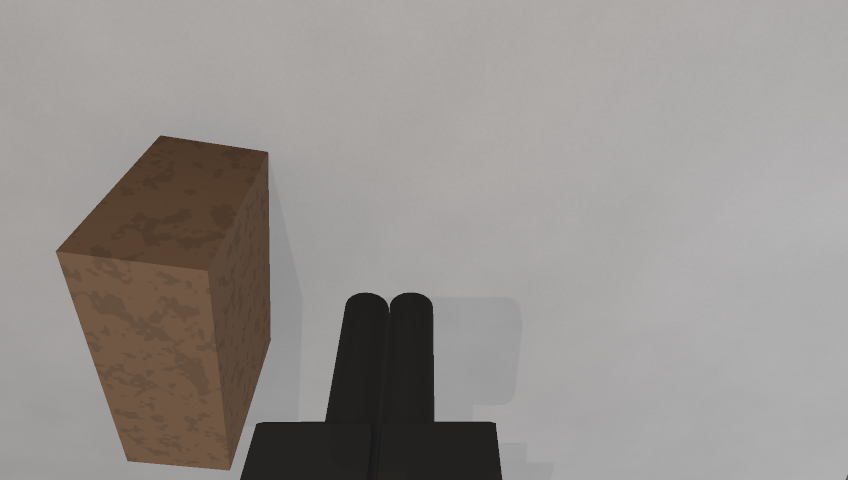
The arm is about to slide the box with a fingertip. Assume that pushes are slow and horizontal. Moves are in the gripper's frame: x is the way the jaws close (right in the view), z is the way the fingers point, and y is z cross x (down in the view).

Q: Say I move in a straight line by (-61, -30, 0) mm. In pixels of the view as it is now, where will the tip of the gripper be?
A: (102, 222)

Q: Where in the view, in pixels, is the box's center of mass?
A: (196, 309)

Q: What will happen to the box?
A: It slides, and turns counterclockwise by about 50° (seen from above).

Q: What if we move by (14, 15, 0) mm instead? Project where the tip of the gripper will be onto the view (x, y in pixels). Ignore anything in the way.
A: (444, 356)

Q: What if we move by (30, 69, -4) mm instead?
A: (491, 472)

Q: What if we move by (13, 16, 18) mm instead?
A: (440, 310)

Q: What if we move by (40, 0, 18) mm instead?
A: (538, 269)

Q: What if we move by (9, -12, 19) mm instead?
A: (424, 230)

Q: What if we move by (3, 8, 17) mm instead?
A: (404, 292)
